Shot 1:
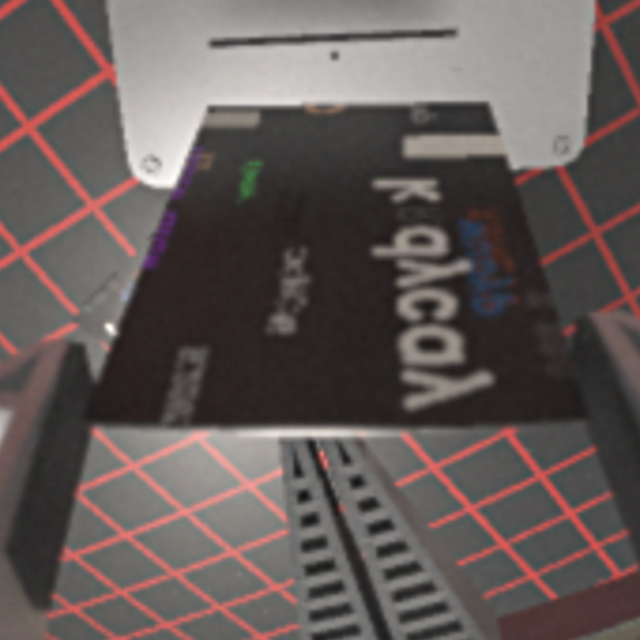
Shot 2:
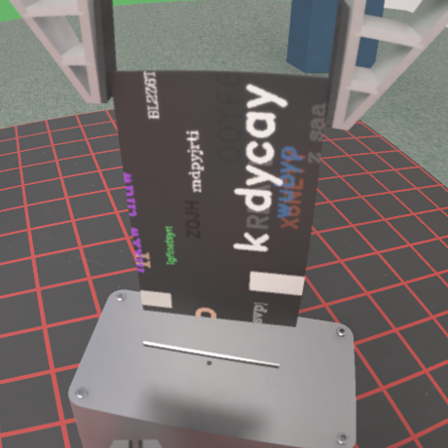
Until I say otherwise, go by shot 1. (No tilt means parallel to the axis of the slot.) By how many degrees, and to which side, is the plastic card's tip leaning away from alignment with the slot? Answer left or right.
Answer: 4 degrees, right
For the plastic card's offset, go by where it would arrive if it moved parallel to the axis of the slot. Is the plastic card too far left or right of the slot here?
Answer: right
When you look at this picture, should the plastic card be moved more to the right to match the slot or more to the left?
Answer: left
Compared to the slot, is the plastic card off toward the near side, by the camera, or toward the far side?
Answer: Toward the far side, 4.7 mm.
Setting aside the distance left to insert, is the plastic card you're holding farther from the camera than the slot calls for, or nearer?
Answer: Farther
